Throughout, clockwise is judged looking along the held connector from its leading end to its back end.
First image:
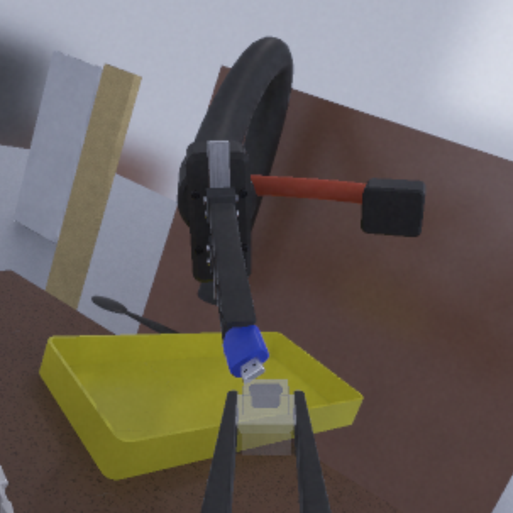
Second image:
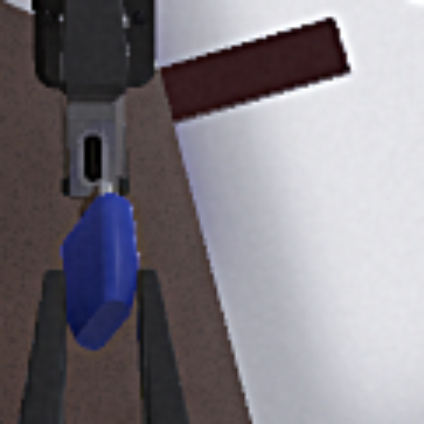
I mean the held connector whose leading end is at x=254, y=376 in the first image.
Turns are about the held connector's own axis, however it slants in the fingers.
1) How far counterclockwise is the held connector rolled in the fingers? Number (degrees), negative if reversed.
+32

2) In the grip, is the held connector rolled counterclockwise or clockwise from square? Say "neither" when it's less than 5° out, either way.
counterclockwise

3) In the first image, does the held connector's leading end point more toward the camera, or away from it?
toward
